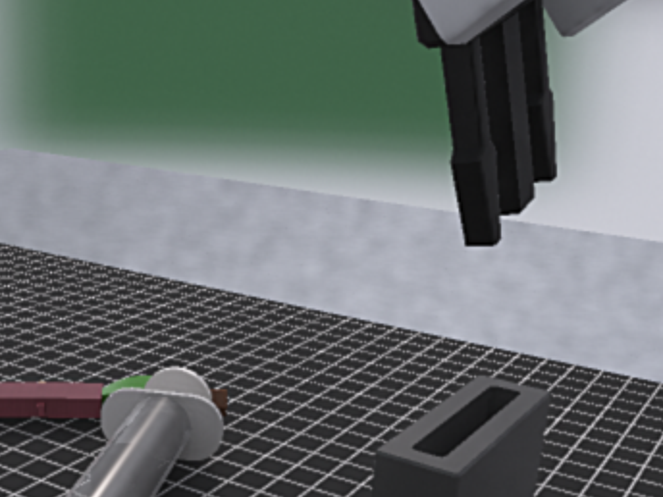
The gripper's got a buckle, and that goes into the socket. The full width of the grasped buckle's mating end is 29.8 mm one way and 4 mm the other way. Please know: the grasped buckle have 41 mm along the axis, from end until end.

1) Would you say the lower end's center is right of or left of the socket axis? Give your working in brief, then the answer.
Lower end at (513, 208), socket at (469, 418)
Gap along the axis ≈ 31.0 mm
Pushed straight in, it lands at (483, 421)
Its miss has a component of 14.4 px right
Scale that way ≈ 7.13 px/mm
Offset = 14.4 / 7.13 = 2.0 mm
So: right
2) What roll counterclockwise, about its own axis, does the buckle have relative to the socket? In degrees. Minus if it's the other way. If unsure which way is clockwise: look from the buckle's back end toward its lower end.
2
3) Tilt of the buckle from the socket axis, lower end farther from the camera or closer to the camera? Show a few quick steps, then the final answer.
If it were straight, the buckle would be seen about 80° from end-on
It's seen about 71° from end-on
Its back end leans 80 - 71 = 9° closer to the camera, so its lower end points farther from the camera
So: farther
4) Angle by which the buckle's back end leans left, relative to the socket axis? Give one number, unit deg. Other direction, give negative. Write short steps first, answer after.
Lower end at (513, 208)
20 mm back along its center line: (498, 56)
If it were straight, that would be at (535, 51)
The difference has a component of 36.6 px left
At about 8.24 px/mm, that's 36.6 / 8.24 = 4.4 mm
Its back end leans asin(4.4 / 20) = 13° that way, so its lower end points right
So: 13
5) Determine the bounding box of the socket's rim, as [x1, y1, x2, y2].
[409, 384, 522, 458]
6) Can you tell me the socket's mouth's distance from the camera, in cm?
15.2 cm
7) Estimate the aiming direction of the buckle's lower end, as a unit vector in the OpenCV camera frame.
[0.23, 0.88, 0.42]
